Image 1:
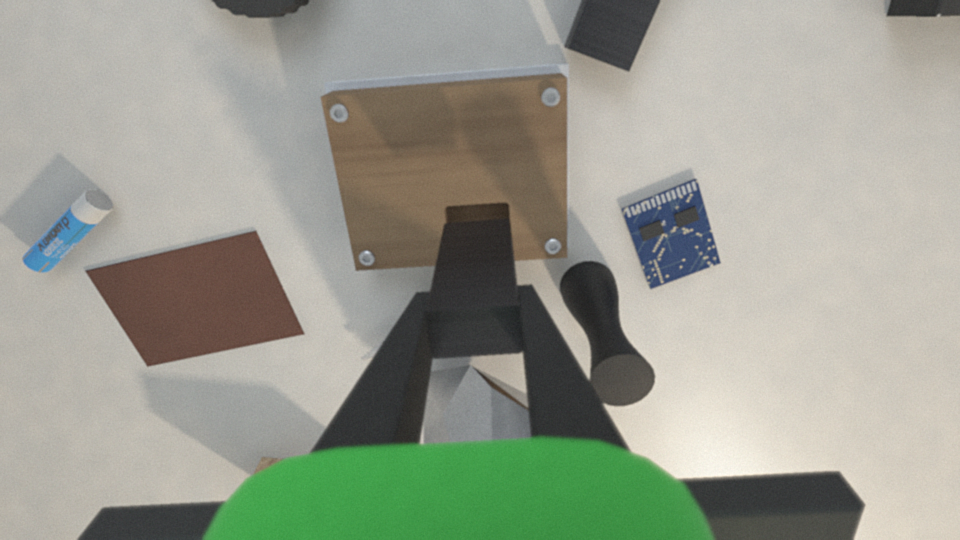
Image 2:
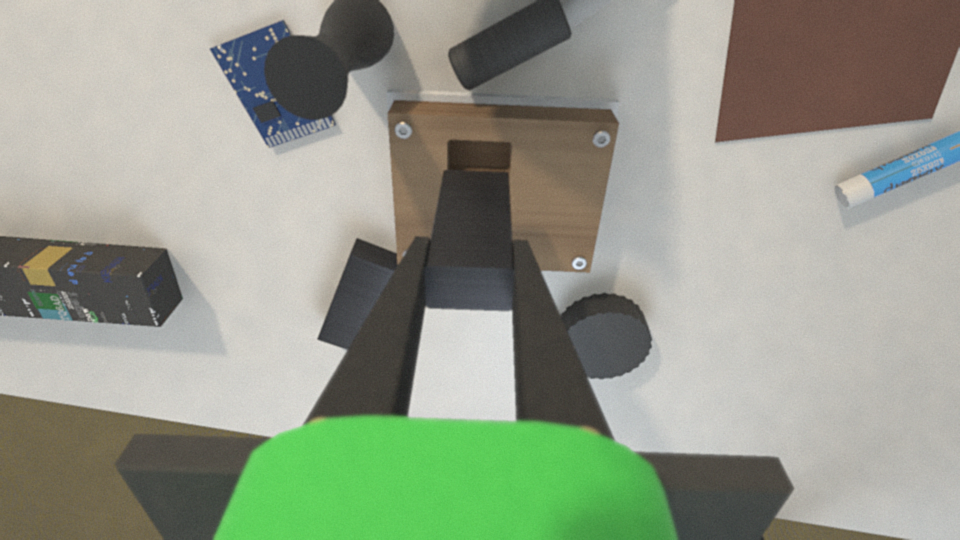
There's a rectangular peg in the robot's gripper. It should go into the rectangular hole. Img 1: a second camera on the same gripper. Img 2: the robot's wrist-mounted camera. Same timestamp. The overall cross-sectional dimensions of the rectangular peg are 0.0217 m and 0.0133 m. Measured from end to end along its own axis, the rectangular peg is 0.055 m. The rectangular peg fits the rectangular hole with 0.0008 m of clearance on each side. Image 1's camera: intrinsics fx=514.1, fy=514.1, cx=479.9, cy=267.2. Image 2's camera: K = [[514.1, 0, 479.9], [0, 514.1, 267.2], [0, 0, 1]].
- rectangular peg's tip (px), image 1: [478, 239]
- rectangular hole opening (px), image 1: [478, 223]
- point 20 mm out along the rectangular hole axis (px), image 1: [477, 246]
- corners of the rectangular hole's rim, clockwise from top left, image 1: [443, 206], [509, 201], [511, 240], [448, 244]
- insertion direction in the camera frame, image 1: [0.01, -0.44, 0.90]
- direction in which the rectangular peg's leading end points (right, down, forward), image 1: [0.01, -0.44, 0.90]
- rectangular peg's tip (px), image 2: [475, 189]
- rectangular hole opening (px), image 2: [479, 160]
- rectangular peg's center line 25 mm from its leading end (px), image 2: [473, 227]
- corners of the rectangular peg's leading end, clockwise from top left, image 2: [443, 169], [509, 171], [507, 207], [443, 205]
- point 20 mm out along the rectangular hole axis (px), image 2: [477, 184]
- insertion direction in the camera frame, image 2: [0.02, -0.58, 0.82]
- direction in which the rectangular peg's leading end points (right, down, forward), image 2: [0.02, -0.58, 0.82]
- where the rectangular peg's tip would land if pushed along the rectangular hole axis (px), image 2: [477, 165]
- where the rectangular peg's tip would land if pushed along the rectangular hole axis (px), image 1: [479, 218]
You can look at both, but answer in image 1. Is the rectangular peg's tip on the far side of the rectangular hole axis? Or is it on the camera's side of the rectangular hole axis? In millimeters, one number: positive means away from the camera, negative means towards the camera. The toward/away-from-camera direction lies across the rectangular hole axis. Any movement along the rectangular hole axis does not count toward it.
-2
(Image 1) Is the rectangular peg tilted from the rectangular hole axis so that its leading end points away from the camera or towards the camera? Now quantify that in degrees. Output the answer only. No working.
0°
